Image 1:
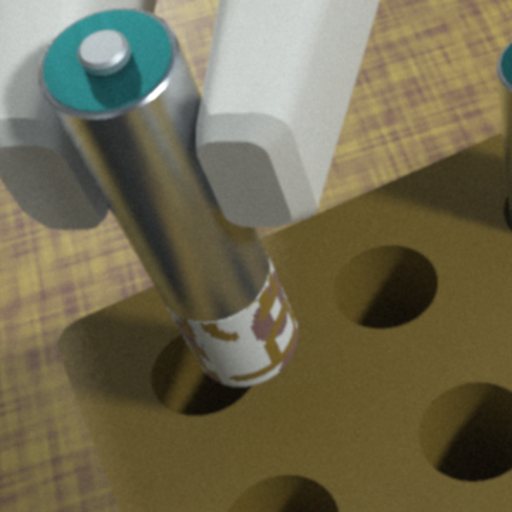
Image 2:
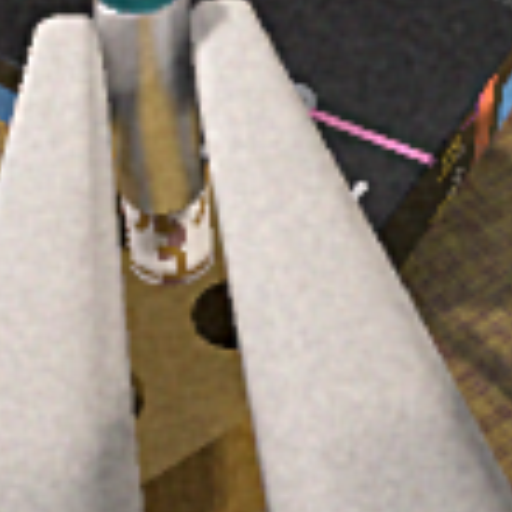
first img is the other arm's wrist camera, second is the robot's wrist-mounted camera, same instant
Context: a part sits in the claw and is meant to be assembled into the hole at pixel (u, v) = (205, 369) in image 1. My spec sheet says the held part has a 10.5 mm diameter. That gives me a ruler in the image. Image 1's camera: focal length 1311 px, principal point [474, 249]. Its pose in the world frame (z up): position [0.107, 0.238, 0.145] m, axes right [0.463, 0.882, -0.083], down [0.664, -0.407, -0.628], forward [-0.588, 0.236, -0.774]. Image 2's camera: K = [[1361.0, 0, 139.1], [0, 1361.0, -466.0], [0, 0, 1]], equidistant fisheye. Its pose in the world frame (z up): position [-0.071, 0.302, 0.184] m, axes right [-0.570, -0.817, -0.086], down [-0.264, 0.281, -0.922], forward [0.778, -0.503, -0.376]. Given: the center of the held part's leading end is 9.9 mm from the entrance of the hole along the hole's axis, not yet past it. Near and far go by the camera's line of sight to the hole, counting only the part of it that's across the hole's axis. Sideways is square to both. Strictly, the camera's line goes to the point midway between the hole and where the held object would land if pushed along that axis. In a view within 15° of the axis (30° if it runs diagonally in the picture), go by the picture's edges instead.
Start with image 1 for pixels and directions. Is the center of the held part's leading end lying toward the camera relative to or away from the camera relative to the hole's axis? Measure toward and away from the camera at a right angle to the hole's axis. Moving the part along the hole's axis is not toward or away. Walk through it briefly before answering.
Image 1: leading end at [247, 341], hole at [205, 369]
Image 2: leading end at [172, 259], hole at [236, 313]
Let g be the gap along the axis, d the offset away from image 1's camera, and s the offset to the right in image 1
s ≈ 5.1 mm
In image 1 it looks 0.9 mm out along the axis: 0.61 g + 0.79 d - 0.02 s = 0.9
In image 2 it looks 7.9 mm out along the axis: 0.57 g - 0.7 d - 0.43 s = 7.9
Solving: g = 9.9 mm, d = -6.4 mm
So: toward
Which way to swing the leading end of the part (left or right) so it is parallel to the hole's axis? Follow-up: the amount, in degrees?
left, 3 degrees
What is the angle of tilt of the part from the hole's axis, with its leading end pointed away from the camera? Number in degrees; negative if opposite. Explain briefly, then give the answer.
Leading end at [247, 341]
30 mm back along its center line: [162, 169]
If it were straight, that would be at [169, 135]
The difference has a component of 28.0 px toward the camera
At about 8.43 px/mm, that's 28.0 / 8.43 = 3.3 mm
Its rear end leans asin(3.3 / 30) = 6° that way, so its leading end points away from the camera
So: 6
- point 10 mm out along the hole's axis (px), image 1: [181, 315]
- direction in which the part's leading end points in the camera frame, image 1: [0.09, 0.53, 0.85]
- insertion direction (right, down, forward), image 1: [0.08, 0.63, 0.77]
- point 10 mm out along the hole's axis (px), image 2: [233, 270]
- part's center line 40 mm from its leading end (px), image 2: [142, 15]
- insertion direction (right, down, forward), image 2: [0.09, 0.92, 0.38]
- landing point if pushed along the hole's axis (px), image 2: [177, 301]
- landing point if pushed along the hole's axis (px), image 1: [267, 394]
